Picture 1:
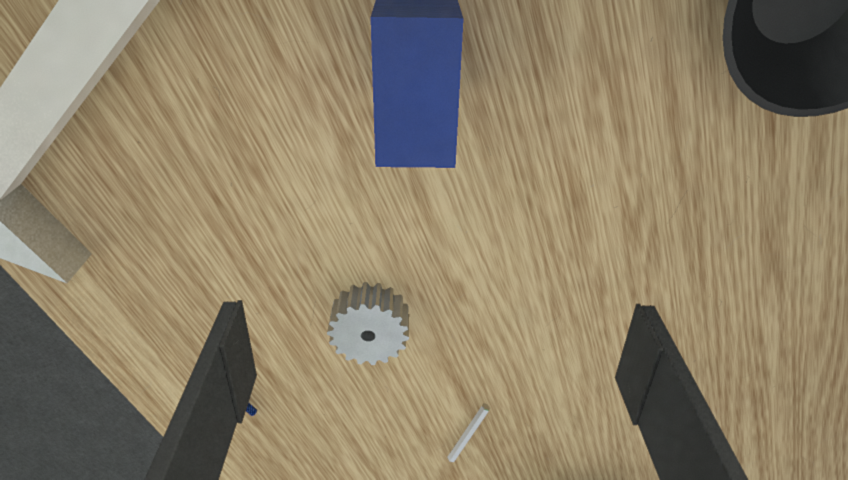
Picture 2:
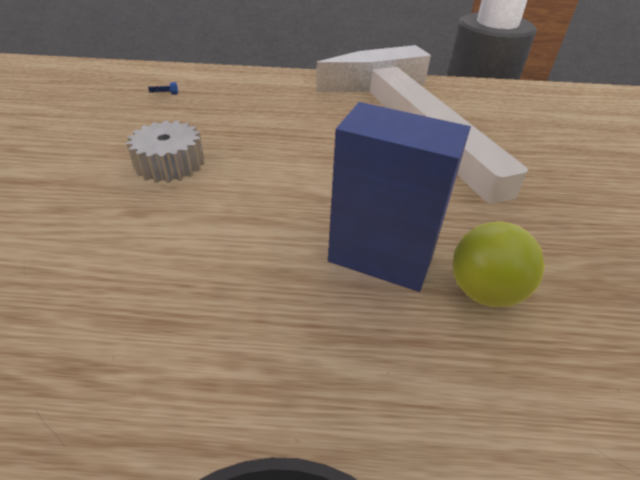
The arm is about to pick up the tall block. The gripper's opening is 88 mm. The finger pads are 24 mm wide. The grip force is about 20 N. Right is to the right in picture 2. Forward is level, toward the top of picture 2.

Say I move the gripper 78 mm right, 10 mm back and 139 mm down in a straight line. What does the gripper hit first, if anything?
Nothing
